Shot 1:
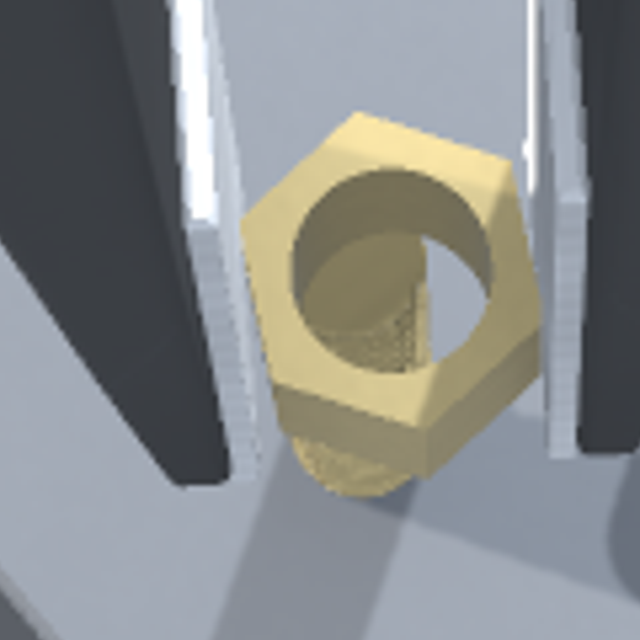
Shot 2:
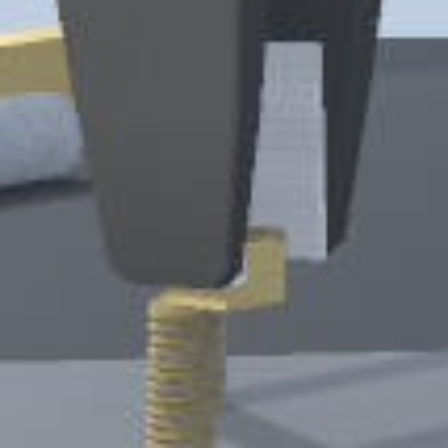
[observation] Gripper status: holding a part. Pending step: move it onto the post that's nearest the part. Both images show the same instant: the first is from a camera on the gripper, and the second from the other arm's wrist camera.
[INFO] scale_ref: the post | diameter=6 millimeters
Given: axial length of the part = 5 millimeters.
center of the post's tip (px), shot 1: (343, 256)
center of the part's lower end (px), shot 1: (395, 330)
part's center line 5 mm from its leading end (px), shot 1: (391, 272)
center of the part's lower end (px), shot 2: (224, 297)
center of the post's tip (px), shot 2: (183, 300)
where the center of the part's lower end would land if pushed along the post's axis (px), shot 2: (224, 300)
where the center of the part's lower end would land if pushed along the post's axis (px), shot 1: (395, 333)

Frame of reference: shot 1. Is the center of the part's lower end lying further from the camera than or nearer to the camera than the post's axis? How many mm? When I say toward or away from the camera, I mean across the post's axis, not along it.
2.9 mm nearer

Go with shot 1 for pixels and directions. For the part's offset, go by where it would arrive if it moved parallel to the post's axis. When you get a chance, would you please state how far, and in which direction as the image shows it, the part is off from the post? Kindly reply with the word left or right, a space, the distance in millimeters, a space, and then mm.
right 1.6 mm

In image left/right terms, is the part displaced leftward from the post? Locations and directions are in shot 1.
No

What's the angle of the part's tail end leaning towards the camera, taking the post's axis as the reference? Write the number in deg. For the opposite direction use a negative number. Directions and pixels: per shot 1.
1
